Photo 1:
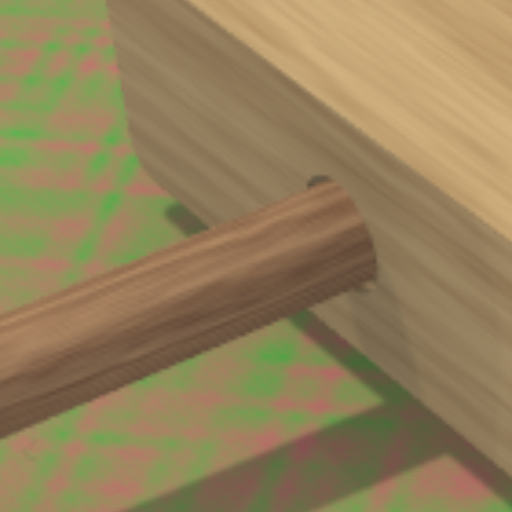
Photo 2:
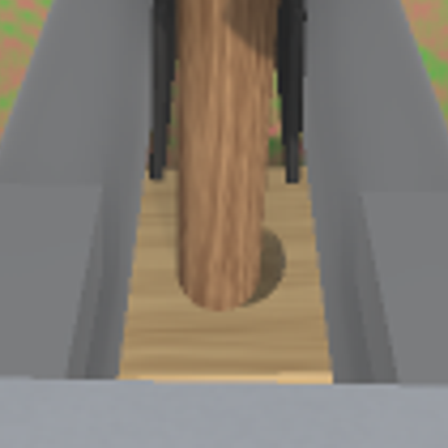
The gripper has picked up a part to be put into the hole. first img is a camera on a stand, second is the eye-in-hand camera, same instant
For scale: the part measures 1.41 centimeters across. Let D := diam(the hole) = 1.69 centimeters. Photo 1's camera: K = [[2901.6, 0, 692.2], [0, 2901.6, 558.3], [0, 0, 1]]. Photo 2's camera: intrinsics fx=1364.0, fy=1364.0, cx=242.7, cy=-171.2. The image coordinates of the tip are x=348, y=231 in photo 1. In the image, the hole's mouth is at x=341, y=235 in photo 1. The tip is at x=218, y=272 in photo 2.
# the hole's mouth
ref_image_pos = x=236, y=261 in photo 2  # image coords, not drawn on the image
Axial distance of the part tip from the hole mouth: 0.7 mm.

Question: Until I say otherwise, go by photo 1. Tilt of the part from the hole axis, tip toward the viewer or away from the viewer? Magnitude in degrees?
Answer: toward, 4°
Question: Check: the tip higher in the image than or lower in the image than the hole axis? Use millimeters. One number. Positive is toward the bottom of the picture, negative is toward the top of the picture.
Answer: -0.1
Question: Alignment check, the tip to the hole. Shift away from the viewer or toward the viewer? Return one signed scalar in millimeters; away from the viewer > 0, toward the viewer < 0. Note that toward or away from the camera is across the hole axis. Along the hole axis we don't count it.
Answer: 4.0
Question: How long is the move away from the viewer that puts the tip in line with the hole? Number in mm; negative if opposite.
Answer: 4.0
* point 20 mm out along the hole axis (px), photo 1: x=211, y=293
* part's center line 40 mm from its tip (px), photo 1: x=68, y=348
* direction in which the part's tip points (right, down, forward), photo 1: [0.82, -0.41, 0.40]
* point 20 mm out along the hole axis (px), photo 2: x=231, y=199
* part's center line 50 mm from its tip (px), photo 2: x=224, y=95
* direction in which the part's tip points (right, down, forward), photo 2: [-0.03, 0.74, 0.67]
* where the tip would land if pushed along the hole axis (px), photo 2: x=218, y=274
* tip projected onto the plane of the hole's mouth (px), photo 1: x=352, y=229
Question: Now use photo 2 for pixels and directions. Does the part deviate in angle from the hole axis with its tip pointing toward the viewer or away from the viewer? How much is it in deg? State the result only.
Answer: toward, 1°
